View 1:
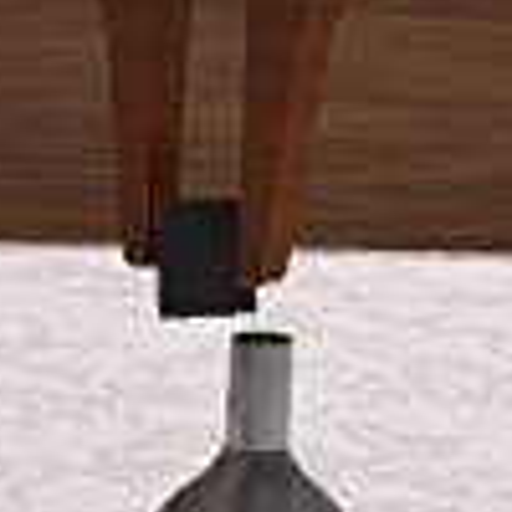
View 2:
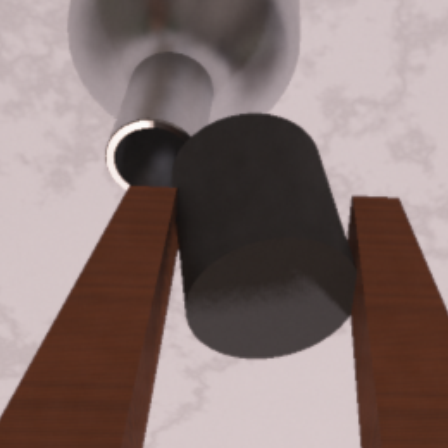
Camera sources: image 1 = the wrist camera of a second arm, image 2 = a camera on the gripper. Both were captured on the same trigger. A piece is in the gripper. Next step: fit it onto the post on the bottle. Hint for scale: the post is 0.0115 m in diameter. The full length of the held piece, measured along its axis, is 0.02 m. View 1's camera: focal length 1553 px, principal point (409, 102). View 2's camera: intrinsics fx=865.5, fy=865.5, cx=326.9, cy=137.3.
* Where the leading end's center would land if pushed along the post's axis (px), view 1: (207, 327)
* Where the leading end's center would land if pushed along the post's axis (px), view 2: (247, 163)

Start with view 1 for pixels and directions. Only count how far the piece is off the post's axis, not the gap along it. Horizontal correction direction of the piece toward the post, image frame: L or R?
R
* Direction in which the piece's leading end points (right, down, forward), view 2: [-0.21, -0.61, 0.77]
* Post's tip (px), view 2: (153, 161)
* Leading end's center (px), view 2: (246, 172)
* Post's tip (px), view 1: (262, 337)
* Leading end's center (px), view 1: (208, 316)

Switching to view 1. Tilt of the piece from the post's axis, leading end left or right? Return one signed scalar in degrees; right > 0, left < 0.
5

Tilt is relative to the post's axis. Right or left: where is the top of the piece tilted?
left

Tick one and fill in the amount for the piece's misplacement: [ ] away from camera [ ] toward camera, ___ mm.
Away from camera, 5.6 mm

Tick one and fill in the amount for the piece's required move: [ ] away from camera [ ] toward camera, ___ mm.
Toward camera, 5.6 mm

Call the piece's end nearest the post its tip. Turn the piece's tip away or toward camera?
away

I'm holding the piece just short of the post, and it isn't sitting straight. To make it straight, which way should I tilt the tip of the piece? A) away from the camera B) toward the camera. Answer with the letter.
A
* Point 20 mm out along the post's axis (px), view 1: (269, 224)
